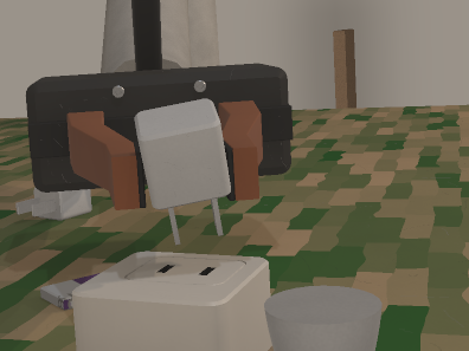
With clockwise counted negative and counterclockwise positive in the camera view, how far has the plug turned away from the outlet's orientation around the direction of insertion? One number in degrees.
+28.1°
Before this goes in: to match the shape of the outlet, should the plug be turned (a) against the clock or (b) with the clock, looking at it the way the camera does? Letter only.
b
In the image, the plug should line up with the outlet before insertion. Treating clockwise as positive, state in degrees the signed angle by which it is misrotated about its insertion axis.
-28.1°
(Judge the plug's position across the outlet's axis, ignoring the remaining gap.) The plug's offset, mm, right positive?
4.0 mm
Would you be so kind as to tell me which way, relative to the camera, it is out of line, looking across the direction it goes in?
Away from the camera
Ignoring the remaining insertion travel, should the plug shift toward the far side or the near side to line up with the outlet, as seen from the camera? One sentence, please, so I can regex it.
It should shift toward the near side.
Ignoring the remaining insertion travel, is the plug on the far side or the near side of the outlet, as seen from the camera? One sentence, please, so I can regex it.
It is on the far side.
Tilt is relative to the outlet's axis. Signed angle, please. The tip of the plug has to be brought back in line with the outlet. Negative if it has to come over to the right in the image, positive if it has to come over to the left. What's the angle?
6.1°
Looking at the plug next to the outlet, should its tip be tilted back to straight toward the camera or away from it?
Its tip should be tilted back toward the camera.
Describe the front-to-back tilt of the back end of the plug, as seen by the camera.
Leaning toward the camera
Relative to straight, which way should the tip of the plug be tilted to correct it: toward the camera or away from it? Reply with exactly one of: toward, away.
toward
